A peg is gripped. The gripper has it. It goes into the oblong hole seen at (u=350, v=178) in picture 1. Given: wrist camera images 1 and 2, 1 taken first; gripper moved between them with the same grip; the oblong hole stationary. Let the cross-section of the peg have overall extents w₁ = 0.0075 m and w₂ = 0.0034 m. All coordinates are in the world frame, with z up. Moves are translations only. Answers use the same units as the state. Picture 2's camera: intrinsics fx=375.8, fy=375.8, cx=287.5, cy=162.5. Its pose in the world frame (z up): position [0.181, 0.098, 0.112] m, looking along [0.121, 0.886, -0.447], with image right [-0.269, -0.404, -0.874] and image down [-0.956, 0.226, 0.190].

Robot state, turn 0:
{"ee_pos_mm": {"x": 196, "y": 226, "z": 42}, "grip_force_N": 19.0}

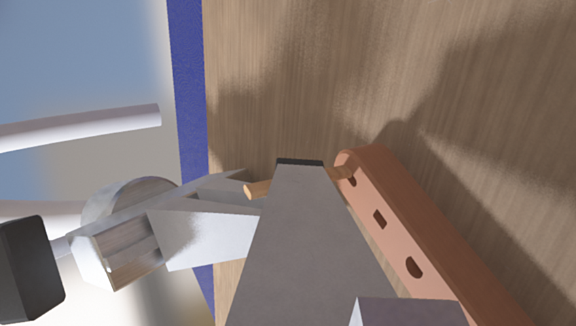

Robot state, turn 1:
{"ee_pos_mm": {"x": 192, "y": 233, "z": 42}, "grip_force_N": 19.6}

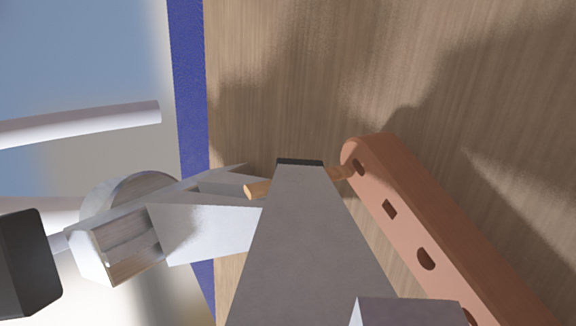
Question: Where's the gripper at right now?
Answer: {"x": 192, "y": 233, "z": 42}
